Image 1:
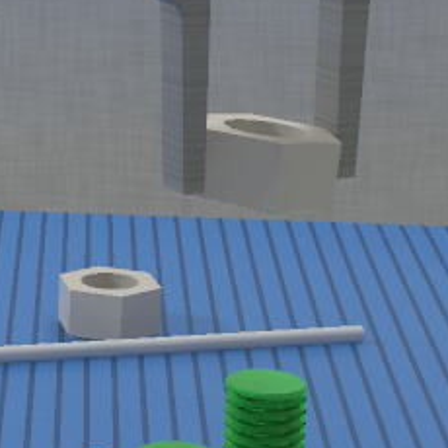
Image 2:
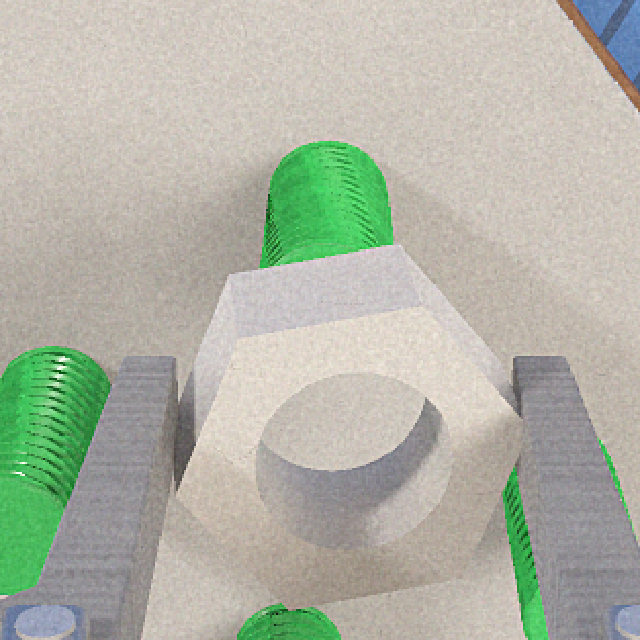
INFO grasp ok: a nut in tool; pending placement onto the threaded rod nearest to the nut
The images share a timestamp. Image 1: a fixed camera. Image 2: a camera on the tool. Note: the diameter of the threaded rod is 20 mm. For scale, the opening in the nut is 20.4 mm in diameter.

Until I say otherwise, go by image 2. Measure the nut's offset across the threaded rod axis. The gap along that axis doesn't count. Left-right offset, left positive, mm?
-1 mm

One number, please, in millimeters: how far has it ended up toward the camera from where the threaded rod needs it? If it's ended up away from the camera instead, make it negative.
+10 mm

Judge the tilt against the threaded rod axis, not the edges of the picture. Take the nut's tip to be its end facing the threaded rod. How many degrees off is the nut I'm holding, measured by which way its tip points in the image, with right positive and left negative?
-7°
